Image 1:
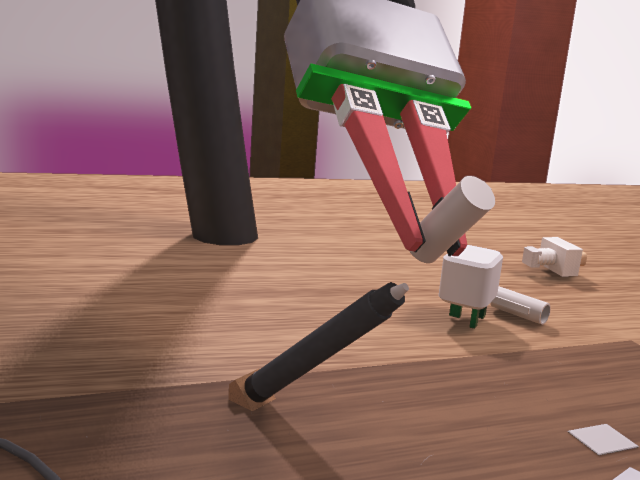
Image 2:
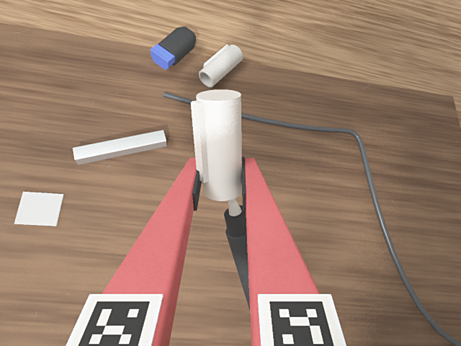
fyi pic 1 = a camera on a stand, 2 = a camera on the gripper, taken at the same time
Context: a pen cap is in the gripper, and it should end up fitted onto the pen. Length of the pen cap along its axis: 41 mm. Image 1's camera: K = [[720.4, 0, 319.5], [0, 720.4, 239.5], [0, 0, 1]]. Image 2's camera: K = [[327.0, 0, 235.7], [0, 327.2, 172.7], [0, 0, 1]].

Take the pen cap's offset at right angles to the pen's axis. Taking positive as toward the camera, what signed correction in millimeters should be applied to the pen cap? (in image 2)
-12 mm
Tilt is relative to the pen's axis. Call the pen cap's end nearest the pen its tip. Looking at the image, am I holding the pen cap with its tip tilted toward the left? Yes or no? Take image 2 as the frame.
Yes
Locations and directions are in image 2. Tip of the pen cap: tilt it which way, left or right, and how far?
12° to the right
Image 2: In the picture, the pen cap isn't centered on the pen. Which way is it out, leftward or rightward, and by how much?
Leftward, 3 mm
